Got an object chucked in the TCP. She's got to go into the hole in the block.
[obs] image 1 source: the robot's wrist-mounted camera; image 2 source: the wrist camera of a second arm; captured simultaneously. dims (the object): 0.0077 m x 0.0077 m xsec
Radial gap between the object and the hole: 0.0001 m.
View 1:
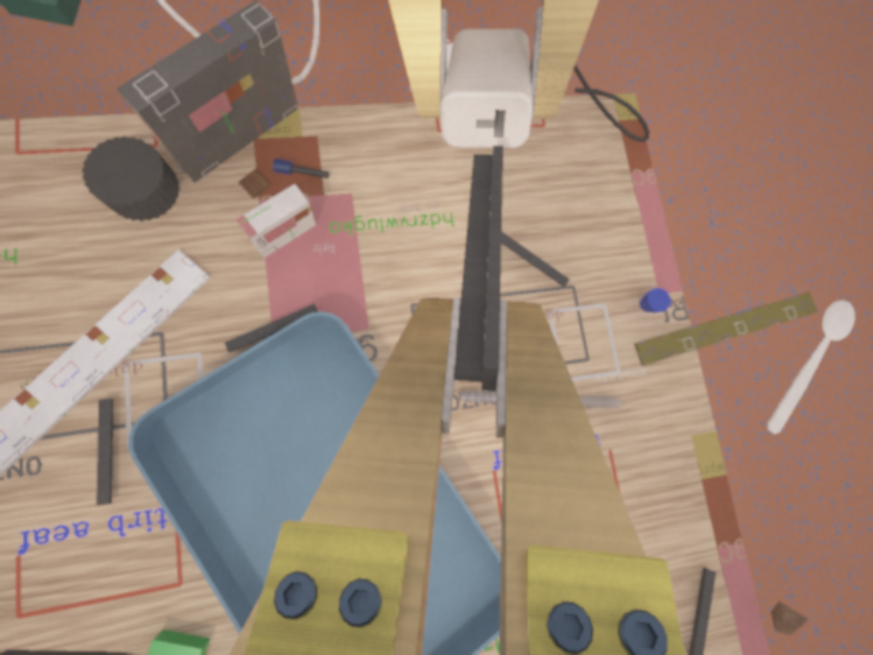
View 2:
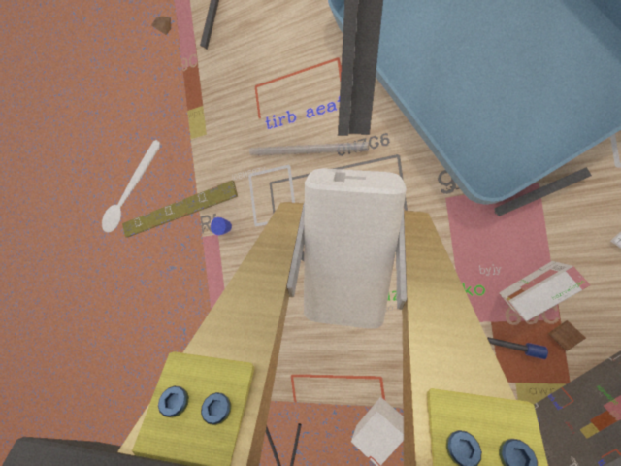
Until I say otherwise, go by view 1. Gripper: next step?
Move the object 4 mm toward the camera. Then guide it straight in.
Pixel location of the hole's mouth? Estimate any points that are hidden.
(490, 123)
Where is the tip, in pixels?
(487, 158)
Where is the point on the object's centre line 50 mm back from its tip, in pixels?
(479, 300)
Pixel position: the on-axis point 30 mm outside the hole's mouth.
(486, 191)
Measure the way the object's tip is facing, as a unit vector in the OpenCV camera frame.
[0.10, -0.80, 0.59]
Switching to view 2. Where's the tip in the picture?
(354, 133)
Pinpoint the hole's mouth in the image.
(349, 177)
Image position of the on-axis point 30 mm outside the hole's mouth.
(360, 36)
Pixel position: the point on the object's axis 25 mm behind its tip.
(363, 10)
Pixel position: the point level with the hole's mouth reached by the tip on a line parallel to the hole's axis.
(350, 172)
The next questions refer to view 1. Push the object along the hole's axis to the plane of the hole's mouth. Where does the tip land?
(488, 138)
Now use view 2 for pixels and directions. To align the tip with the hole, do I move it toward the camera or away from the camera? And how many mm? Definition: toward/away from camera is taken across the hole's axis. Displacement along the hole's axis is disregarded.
toward, 4 mm
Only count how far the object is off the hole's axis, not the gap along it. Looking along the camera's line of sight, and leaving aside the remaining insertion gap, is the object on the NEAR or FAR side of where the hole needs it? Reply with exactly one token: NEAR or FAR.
FAR
